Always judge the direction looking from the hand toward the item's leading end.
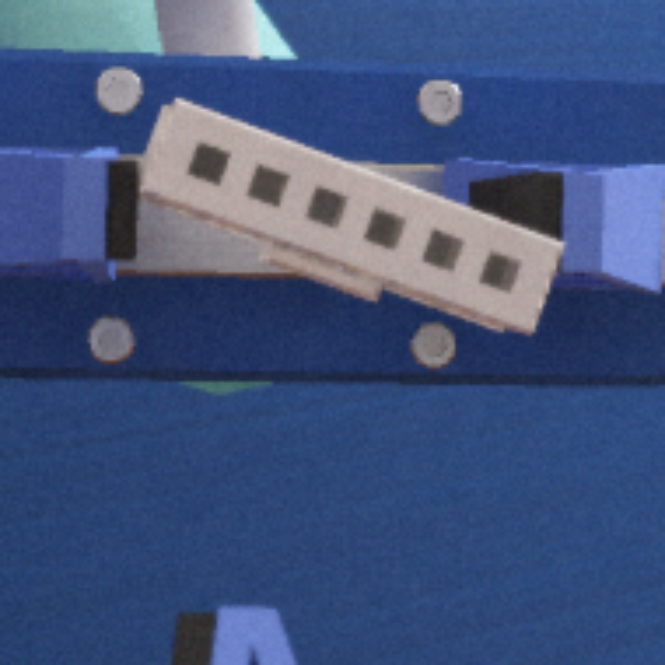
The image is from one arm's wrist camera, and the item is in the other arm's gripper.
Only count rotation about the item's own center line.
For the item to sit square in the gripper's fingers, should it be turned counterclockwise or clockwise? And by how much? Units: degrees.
clockwise, 18.8 degrees
